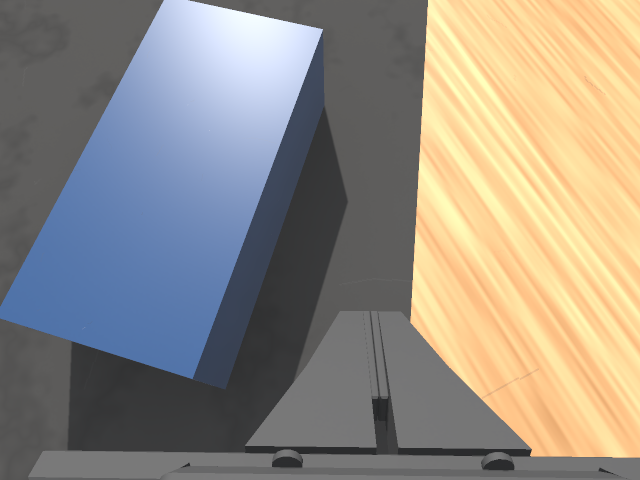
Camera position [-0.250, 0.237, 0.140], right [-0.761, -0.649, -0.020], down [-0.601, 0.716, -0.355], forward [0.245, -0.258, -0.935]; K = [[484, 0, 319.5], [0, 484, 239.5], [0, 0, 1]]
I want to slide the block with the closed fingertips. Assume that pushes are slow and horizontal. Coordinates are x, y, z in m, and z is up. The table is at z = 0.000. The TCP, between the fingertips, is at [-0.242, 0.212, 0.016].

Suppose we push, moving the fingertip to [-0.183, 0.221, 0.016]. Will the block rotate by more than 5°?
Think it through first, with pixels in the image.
The push goes from [369, 321] to [187, 212].
In the image, it goes mostly left.
The center of mass is at [195, 187].
The push's line passes below the center of mass.
Pushing left, below the center of mass, turns it clockwise.
Answer: Yes

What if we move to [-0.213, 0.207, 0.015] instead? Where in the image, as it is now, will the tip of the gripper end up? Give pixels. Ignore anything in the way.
[297, 243]
